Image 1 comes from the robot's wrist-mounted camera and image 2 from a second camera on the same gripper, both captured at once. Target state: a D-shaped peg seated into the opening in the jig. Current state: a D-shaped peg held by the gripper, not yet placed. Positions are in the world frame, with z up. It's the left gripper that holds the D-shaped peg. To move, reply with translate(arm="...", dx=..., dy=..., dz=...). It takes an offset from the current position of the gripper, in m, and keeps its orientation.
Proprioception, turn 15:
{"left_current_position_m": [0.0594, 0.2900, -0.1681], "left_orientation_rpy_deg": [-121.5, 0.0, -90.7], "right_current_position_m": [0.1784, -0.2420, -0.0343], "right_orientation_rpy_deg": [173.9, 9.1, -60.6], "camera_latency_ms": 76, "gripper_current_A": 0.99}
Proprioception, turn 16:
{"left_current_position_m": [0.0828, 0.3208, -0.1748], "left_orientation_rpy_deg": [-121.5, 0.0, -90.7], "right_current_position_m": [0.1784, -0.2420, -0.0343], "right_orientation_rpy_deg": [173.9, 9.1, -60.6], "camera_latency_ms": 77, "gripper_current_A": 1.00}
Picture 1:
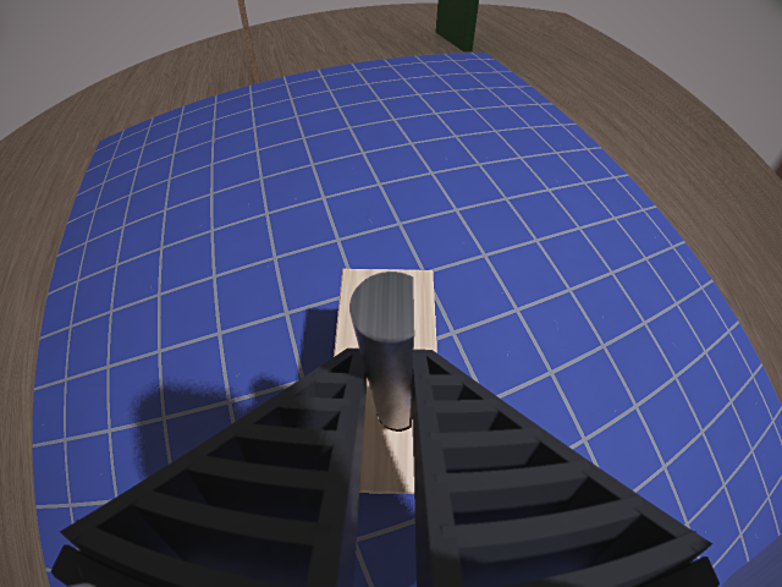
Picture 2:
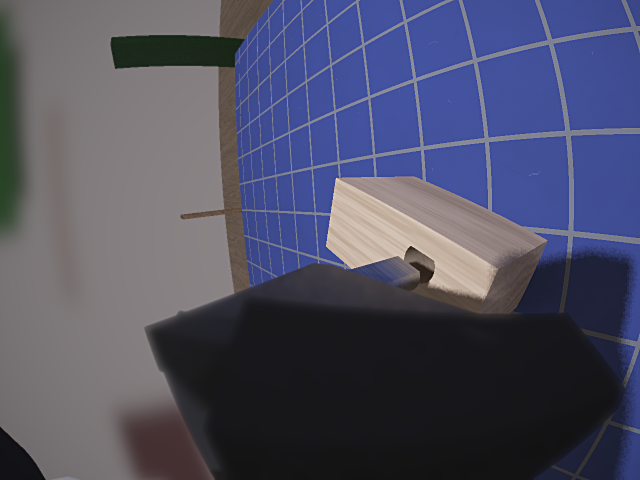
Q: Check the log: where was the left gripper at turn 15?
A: [0.0594, 0.2900, -0.1681]

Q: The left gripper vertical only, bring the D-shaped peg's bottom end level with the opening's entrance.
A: translate(arm="left", dx=0.0000, dy=0.0000, dz=-0.0079)
